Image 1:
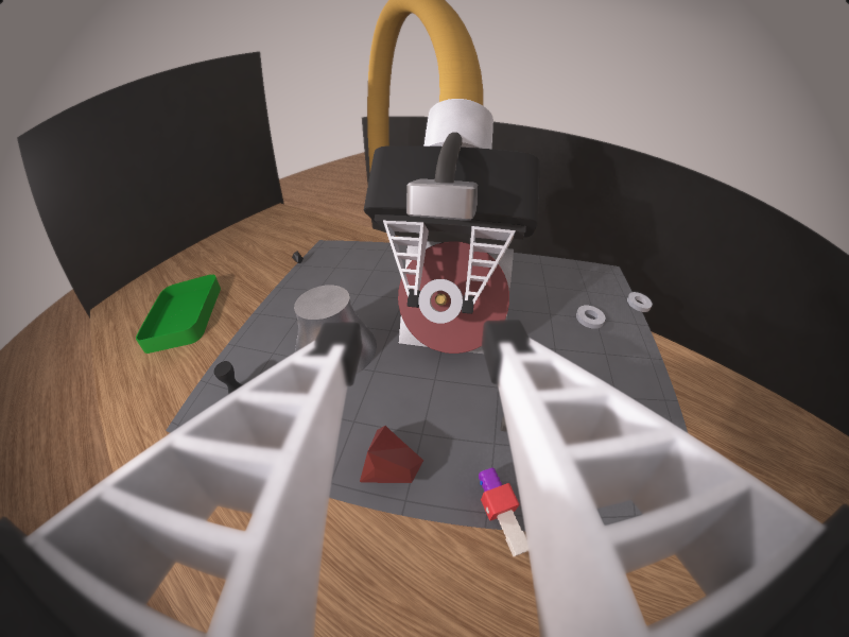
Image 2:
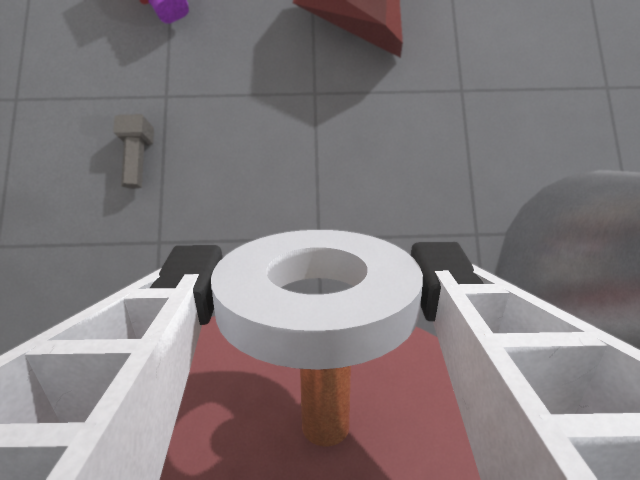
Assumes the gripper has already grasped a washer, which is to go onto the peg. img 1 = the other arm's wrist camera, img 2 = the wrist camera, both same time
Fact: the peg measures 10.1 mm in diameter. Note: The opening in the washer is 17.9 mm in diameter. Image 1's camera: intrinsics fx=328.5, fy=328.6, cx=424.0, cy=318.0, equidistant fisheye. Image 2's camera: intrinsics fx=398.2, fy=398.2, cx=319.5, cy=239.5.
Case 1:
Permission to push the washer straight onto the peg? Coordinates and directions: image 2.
Yes. It's lined up and straight, so guide it straight on.
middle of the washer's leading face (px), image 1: x=441, y=300
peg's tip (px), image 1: x=440, y=299
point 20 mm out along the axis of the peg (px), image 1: x=436, y=300
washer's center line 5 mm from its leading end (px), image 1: x=440, y=301
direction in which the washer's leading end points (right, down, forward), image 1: [0.18, -0.09, 0.98]
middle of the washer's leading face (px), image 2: x=317, y=301
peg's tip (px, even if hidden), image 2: x=325, y=317
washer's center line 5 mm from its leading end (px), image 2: x=317, y=277
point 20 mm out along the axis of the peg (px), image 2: x=324, y=215
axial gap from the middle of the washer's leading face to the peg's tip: 3 mm
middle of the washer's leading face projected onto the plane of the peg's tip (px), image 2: x=317, y=314
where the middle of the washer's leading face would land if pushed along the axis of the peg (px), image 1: x=441, y=300
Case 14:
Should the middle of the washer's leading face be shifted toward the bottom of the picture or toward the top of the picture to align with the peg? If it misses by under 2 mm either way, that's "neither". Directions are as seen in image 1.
neither
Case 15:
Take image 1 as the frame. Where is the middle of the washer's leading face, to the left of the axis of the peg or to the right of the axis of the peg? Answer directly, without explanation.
right
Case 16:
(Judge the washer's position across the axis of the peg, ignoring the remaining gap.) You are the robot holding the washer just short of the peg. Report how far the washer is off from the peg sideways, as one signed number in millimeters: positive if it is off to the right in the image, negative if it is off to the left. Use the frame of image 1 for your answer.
+1 mm
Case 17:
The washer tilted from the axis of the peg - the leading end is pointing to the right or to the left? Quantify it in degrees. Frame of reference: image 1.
0°
